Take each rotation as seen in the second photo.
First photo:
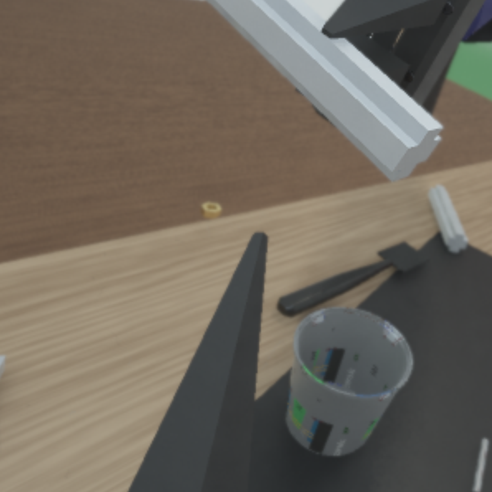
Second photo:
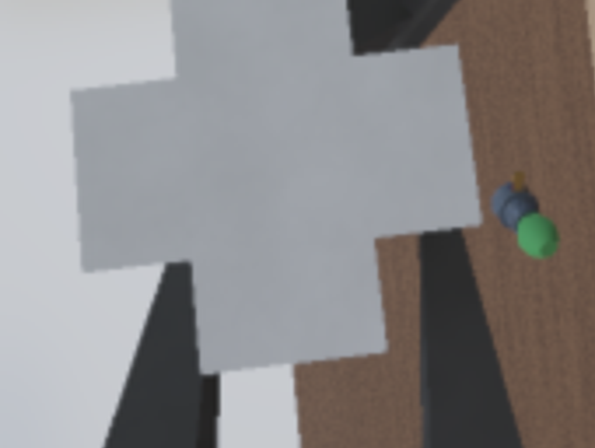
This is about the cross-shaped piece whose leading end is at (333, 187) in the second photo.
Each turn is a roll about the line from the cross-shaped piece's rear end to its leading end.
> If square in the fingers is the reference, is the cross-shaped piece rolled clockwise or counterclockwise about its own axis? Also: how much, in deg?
7° counterclockwise
